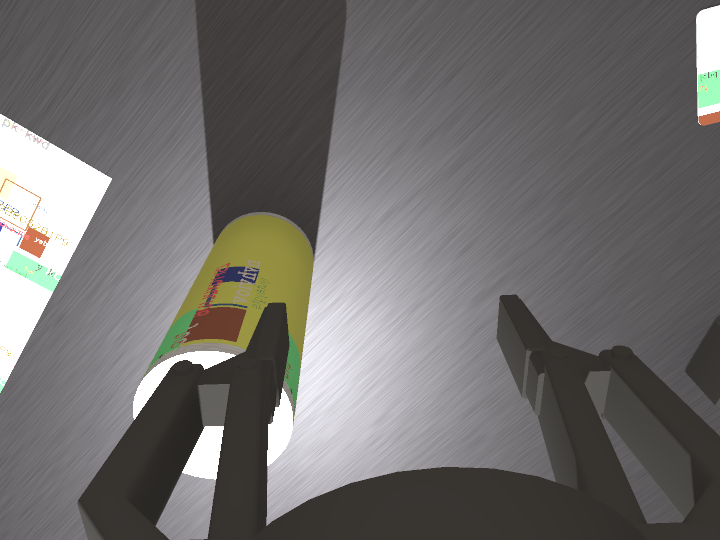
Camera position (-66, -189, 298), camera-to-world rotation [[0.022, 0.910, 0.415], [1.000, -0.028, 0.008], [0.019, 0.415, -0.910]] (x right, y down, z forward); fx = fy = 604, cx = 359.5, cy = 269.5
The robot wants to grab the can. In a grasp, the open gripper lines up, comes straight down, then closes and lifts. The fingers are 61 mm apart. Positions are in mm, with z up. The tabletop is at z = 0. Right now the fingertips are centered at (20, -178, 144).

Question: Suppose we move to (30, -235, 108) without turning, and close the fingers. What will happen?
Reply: A finger catches its edge, and pushes it aside.

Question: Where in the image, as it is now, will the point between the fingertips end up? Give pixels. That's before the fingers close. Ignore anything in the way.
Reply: (223, 300)

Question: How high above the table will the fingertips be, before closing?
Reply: 108 mm

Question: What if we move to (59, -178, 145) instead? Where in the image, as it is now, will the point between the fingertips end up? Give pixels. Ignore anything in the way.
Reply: (392, 428)

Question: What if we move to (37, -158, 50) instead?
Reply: (423, 247)
